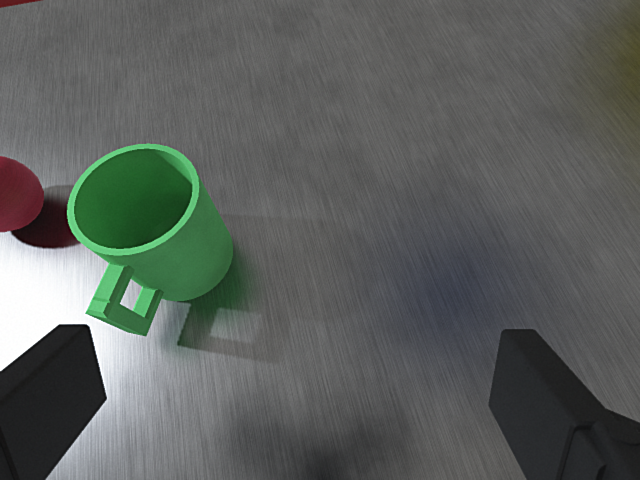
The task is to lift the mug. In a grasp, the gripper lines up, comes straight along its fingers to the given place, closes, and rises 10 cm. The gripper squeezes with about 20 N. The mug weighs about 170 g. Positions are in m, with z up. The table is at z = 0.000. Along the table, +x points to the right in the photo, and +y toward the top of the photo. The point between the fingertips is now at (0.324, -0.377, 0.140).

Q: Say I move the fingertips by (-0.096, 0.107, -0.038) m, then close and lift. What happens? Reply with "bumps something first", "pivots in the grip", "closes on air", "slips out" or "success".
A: closes on air
